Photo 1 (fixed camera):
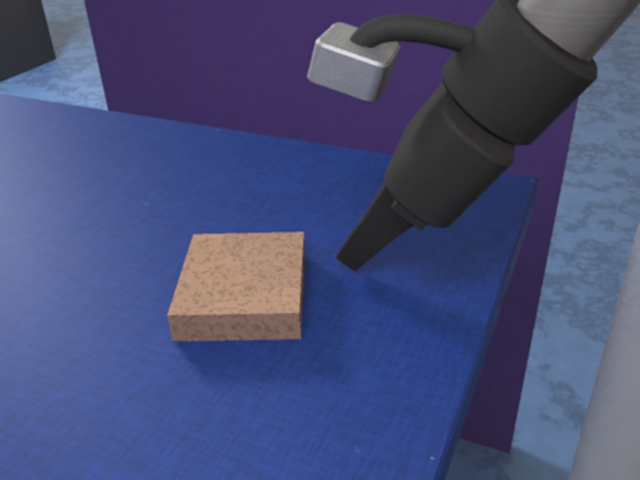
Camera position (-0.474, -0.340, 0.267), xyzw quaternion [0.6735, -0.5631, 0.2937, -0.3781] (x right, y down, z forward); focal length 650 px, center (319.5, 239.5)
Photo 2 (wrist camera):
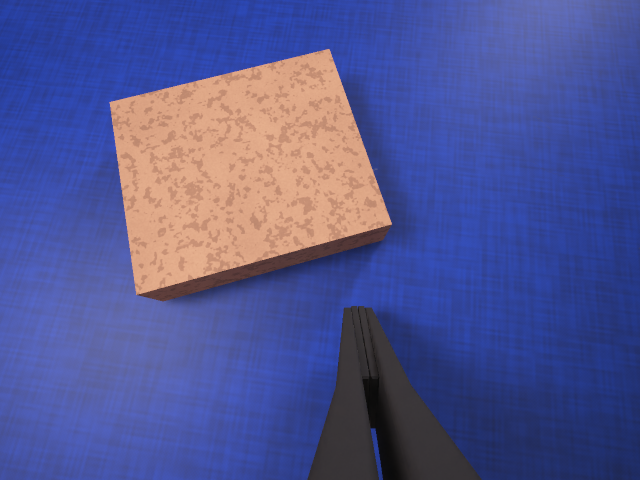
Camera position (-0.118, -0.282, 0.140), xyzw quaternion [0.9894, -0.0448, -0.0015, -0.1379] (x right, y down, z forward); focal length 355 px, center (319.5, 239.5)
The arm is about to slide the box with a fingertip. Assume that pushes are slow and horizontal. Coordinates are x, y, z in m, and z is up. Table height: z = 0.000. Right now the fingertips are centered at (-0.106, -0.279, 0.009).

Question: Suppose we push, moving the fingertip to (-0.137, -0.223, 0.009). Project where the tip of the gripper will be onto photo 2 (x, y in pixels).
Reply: (264, 191)

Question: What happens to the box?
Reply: It slides along with almost no turn.

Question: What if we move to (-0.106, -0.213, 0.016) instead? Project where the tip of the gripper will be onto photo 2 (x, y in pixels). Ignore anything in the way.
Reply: (338, 152)

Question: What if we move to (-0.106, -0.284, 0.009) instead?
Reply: (358, 340)
